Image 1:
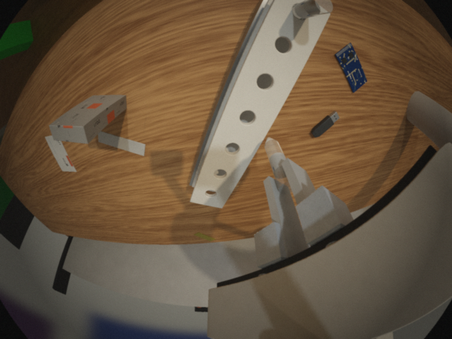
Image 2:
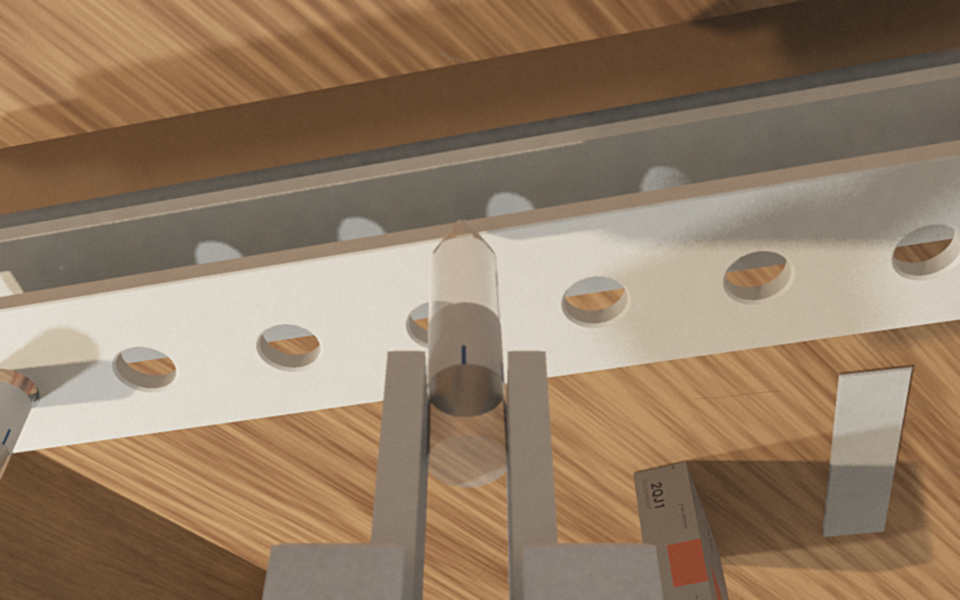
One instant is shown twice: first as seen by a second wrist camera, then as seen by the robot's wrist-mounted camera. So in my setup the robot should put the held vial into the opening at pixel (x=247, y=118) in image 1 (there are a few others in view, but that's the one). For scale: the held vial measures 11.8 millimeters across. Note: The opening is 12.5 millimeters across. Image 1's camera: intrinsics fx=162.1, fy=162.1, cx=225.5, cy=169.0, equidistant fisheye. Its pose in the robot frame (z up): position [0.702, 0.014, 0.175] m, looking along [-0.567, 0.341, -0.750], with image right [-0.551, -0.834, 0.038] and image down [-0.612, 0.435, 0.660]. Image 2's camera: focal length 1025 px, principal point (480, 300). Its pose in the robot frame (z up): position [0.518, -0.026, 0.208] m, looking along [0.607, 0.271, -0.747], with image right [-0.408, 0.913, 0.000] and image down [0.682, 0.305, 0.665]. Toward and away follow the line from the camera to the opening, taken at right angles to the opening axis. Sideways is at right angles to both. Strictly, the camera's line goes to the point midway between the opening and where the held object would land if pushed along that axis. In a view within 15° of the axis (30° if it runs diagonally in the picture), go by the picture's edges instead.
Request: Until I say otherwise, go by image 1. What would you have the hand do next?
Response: Shift the held vial 8.8 mm left and 25.0 mm toward the camera. Then guide it straight in.
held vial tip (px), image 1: (268, 138)
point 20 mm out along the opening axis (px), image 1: (252, 129)
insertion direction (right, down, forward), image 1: [-0.04, -0.66, 0.75]
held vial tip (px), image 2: (462, 225)
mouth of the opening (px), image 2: (439, 326)
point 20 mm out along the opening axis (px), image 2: (436, 399)
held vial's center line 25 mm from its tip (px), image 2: (464, 319)
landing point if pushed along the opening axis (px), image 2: (462, 222)
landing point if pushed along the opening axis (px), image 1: (268, 138)
